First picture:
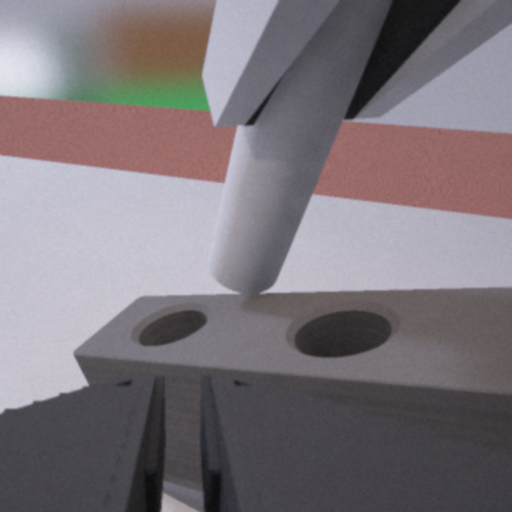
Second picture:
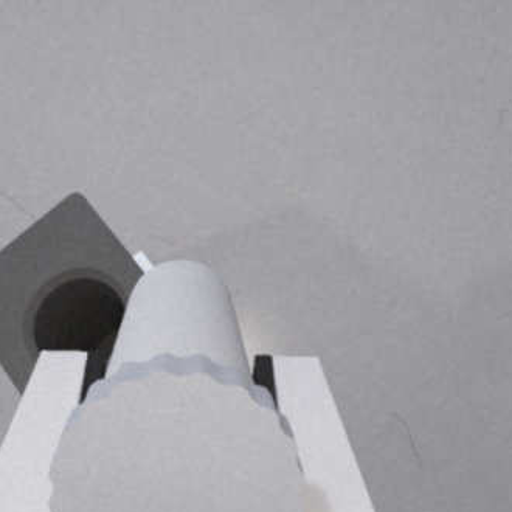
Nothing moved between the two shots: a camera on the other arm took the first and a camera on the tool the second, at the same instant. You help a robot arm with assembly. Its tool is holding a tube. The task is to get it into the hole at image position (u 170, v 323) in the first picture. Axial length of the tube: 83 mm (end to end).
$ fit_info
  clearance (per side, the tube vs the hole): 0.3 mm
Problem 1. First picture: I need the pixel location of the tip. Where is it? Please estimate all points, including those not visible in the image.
(242, 269)
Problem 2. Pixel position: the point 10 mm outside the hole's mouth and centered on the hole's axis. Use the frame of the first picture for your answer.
(159, 292)
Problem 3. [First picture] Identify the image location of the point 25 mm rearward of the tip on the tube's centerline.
(265, 194)
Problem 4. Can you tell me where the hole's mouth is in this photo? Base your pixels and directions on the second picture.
(76, 321)
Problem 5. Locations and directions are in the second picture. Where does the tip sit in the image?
(180, 311)
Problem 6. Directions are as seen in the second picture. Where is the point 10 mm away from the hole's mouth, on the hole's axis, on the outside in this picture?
(57, 306)
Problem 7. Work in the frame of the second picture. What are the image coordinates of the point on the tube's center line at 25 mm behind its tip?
(180, 344)
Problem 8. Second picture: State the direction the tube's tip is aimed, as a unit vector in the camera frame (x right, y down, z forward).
[0.00, -0.29, 0.96]
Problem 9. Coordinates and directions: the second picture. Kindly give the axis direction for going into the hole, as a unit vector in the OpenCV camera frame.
[0.24, 0.25, 0.94]
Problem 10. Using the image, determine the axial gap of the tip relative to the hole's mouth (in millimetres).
7.0
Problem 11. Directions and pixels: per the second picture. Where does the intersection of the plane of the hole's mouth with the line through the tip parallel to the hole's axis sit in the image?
(189, 322)
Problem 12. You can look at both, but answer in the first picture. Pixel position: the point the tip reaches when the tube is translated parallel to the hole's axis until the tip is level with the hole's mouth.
(247, 291)
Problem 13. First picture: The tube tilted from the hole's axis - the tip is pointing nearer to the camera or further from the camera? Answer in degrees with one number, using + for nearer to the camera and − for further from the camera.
-28
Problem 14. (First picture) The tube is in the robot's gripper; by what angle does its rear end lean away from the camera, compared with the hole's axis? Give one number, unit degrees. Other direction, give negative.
-28
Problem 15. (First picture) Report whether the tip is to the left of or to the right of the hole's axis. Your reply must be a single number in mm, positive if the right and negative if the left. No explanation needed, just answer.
+24.3
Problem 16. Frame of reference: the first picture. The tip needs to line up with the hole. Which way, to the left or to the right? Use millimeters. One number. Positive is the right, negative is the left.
-24.3
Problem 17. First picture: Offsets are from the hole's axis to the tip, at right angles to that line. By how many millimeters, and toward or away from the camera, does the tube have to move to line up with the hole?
5.2 mm toward the camera.
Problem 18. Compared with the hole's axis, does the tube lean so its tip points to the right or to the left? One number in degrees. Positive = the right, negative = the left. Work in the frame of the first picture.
-20
